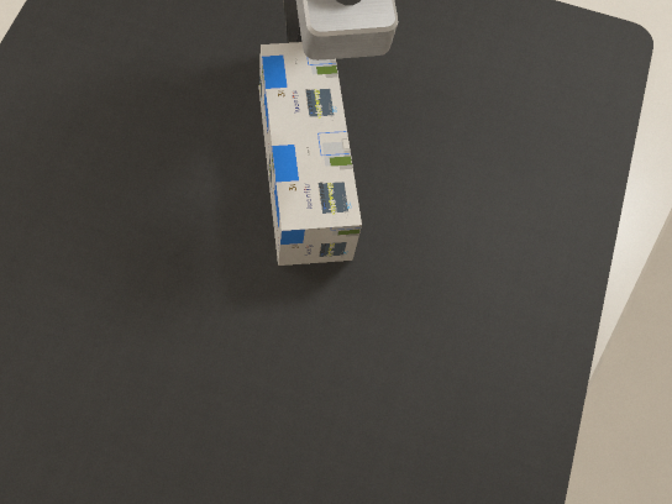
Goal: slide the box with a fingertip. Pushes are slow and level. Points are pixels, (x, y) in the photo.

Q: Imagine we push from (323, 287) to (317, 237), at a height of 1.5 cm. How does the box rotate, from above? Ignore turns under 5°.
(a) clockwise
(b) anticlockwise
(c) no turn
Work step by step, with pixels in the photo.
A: In the photo, it goes mostly up.
The center of mass is at (305, 150). Projected to the push's height, it's at (305, 156).
The push's line passes through the center of mass.
Pushing up, through the center of mass, slides it with almost no turn.
Answer: c
